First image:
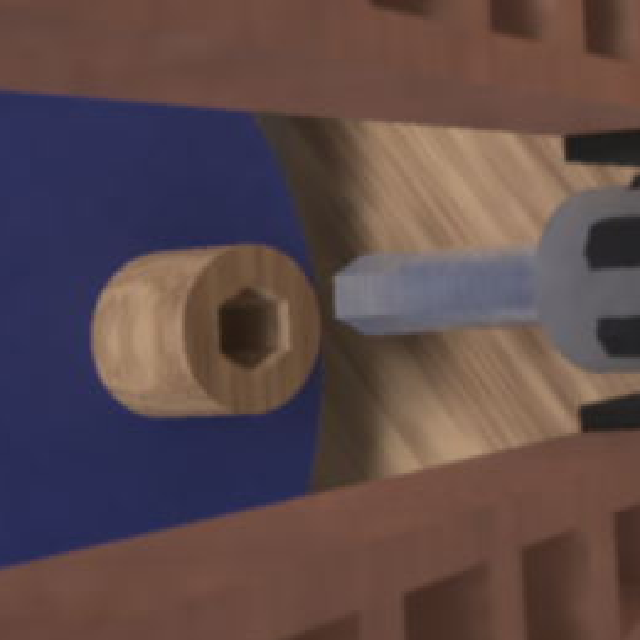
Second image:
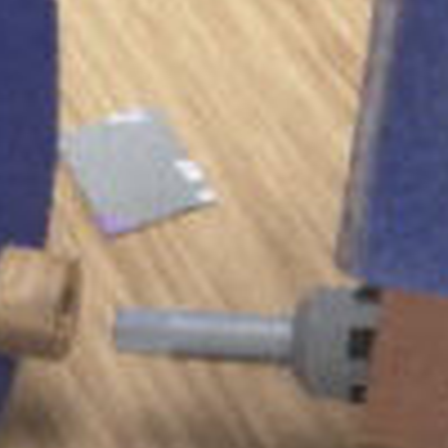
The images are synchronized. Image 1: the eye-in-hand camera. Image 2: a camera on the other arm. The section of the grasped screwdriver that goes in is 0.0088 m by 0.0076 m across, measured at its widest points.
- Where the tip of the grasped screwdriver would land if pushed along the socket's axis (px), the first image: (304, 299)
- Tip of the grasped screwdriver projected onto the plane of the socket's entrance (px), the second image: (75, 323)
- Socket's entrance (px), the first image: (254, 328)
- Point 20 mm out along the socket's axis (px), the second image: (185, 327)
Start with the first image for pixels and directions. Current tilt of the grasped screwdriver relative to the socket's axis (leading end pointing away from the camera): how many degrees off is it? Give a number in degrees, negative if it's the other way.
8
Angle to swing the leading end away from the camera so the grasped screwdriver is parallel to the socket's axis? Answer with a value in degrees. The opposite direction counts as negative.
-8
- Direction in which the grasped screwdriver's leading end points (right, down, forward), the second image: [-0.94, -0.02, 0.35]
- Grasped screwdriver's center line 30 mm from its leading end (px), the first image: (573, 281)
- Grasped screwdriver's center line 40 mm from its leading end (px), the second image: (352, 343)
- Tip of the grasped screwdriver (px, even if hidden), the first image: (361, 295)
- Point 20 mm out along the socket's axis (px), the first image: (412, 317)
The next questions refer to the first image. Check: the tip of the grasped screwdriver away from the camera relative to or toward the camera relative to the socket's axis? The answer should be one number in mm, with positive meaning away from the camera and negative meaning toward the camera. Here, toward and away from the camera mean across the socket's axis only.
7
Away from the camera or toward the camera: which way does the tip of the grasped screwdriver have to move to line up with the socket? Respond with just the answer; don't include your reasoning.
Toward
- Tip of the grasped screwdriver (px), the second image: (118, 329)
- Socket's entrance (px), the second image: (68, 310)
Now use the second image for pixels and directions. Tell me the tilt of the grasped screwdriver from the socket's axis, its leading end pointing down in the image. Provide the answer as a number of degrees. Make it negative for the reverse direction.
5
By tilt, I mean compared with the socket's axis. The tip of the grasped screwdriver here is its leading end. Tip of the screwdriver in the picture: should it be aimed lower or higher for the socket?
higher
